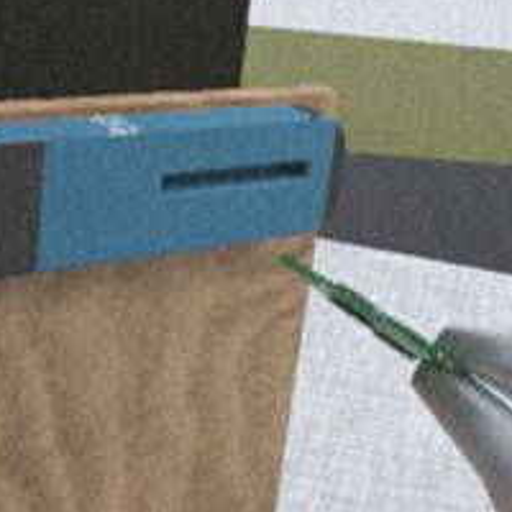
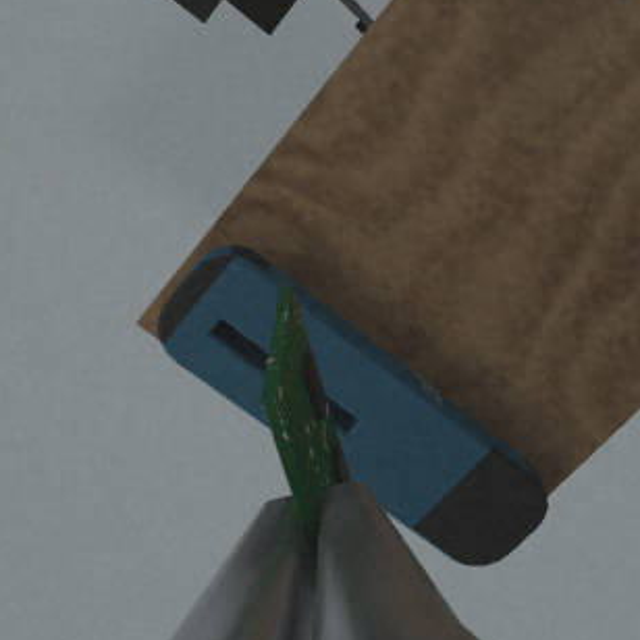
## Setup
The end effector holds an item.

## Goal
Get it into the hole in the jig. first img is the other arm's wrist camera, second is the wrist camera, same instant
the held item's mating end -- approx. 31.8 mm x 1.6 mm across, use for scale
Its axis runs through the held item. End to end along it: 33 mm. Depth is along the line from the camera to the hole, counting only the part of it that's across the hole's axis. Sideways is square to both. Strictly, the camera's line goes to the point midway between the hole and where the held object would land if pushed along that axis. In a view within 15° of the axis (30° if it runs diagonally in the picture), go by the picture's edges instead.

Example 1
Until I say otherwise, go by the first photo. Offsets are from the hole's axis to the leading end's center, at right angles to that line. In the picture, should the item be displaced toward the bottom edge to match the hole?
No

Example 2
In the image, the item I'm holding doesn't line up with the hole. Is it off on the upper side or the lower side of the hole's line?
lower

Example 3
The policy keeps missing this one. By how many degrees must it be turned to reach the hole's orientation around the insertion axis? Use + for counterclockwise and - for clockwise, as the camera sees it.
35°

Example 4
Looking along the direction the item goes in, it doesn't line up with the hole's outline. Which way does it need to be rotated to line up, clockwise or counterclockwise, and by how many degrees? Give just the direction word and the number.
counterclockwise 35

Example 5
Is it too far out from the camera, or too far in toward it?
Too far out from the camera, 9.8 mm.

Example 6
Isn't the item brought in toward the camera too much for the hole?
No
